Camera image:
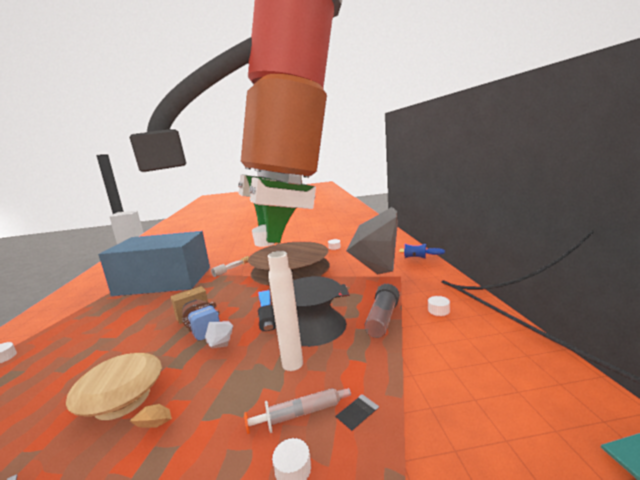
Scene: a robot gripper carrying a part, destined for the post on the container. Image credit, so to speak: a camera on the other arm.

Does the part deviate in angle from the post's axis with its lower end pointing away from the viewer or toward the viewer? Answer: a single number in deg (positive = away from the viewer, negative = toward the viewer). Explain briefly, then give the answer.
If it were straight, the part would be seen about 74° from end-on
It's seen about 73° from end-on
Its upper end leans 74 - 73 = 1° toward the viewer, so its lower end points away from the viewer
Final answer: +1
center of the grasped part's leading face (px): (268, 241)
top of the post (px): (277, 254)
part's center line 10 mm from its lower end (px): (265, 229)
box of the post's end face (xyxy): [267, 251, 286, 257]
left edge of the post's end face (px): (267, 255)
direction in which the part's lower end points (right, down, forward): [0.16, 0.94, 0.30]
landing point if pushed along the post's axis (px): (270, 254)
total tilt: 4°
